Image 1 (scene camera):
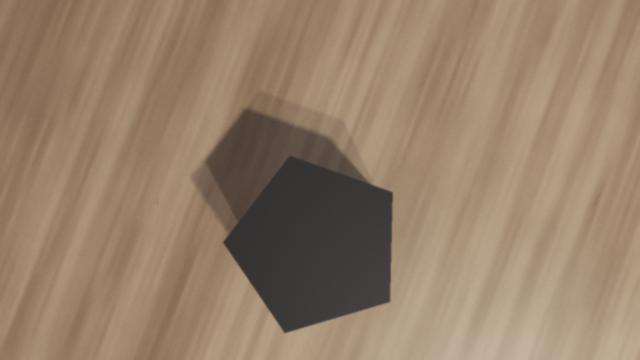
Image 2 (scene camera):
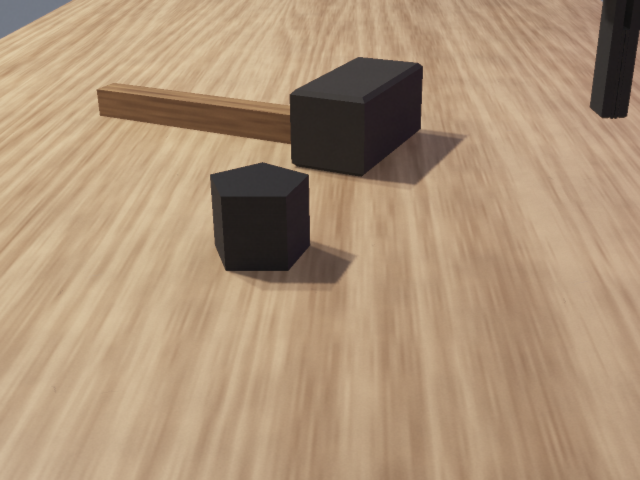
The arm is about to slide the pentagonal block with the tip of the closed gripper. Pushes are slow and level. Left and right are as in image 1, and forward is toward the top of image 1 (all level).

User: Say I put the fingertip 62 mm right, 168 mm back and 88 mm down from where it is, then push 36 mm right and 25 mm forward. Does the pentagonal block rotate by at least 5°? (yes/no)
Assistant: no

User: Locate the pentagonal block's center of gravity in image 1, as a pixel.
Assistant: (316, 238)
